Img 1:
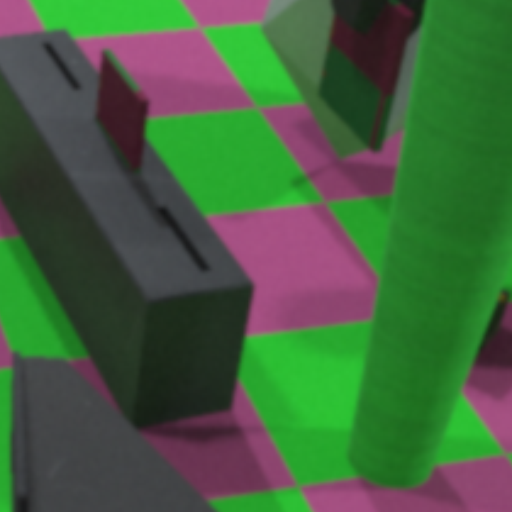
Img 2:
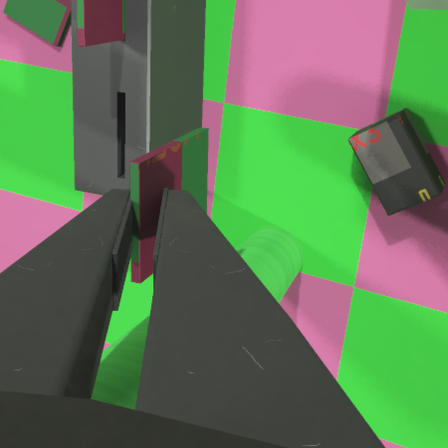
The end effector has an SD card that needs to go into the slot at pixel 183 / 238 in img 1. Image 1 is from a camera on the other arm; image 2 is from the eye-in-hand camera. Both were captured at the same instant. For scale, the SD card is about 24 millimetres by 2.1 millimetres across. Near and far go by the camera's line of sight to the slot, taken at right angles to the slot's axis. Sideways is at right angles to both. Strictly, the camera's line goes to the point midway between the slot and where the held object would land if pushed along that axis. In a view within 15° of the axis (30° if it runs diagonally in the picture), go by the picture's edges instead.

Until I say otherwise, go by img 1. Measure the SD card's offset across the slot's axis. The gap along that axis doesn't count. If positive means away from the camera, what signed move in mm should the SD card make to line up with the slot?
-18 mm
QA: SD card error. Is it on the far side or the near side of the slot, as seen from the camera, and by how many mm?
Far side, 18 mm
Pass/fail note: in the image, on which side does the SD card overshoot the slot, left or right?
Right
